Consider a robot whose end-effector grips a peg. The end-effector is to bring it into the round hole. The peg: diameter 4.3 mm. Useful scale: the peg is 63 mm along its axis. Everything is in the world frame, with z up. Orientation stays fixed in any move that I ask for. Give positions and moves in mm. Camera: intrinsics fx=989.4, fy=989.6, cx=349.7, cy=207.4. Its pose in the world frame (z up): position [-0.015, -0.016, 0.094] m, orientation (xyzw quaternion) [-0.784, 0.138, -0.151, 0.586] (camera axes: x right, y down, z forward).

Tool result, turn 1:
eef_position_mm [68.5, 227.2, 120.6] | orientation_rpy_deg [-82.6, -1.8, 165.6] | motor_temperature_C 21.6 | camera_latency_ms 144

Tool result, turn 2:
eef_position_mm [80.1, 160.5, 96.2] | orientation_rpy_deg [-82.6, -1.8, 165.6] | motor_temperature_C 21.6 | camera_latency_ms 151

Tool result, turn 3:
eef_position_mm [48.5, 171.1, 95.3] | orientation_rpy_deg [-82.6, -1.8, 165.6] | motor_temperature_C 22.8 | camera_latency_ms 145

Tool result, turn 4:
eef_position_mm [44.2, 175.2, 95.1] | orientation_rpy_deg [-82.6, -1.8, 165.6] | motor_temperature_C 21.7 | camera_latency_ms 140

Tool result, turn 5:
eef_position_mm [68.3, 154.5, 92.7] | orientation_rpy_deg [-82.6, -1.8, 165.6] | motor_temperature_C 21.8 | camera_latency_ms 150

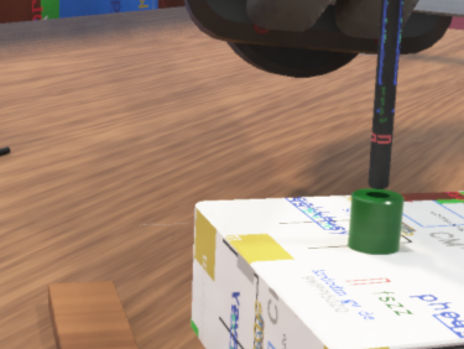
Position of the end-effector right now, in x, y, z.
[68.3, 154.5, 92.7]
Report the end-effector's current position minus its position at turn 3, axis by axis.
[19.8, -16.6, -2.6]
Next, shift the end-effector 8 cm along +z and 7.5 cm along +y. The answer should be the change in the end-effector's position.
[0.0, 75.0, 80.0]
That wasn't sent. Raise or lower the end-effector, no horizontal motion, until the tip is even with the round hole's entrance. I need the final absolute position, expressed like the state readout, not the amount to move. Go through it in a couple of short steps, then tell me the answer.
Now at [68.3, 154.5, 92.7]
Move by [0.0, 0.0, -1.8]
x: 68.3 + 0.0 = 68.3
y: 154.5 + 0.0 = 154.5
z: 92.7 - 1.8 = 90.9
Final answer: [68.3, 154.5, 90.9]
